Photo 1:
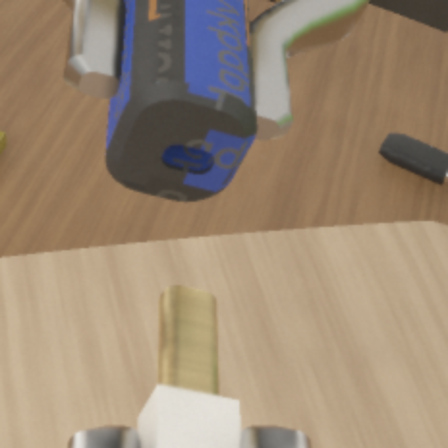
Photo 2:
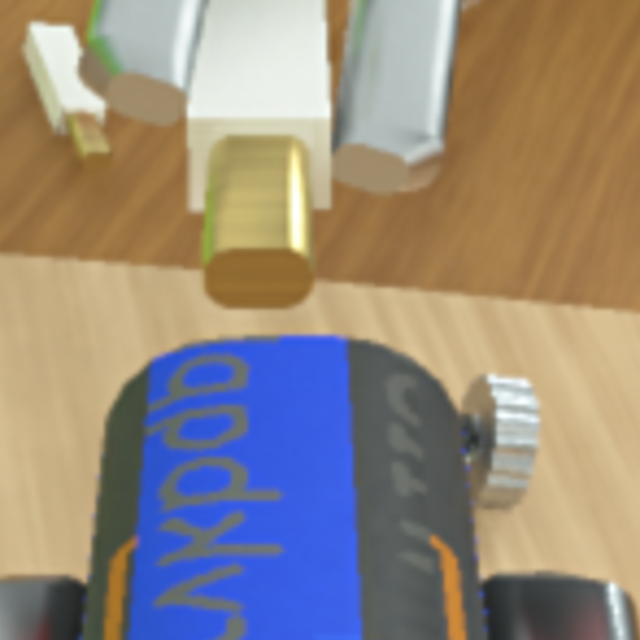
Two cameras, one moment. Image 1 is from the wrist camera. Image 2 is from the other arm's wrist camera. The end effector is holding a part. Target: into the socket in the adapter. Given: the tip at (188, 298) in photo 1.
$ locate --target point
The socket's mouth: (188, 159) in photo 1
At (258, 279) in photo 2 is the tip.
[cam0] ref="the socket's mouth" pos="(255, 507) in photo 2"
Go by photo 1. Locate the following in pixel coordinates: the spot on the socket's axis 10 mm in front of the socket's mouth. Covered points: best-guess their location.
(188, 212)
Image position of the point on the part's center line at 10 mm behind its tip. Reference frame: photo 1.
(188, 366)
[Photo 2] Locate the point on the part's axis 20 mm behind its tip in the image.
(259, 136)
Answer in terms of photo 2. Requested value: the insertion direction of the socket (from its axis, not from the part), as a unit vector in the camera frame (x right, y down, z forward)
[0.00, 0.62, -0.78]
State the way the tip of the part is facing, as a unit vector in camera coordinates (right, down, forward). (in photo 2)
[0.00, 0.62, -0.78]
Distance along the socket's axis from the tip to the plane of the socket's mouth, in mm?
24 mm
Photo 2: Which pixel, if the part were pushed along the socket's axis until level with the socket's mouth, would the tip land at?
(256, 509)
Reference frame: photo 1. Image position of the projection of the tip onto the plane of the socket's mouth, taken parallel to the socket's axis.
(187, 160)
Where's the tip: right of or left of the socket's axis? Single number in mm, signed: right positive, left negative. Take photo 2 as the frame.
0
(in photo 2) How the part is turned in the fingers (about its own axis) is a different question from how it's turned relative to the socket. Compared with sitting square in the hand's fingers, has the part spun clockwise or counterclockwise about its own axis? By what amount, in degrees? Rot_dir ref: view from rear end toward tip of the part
20° clockwise
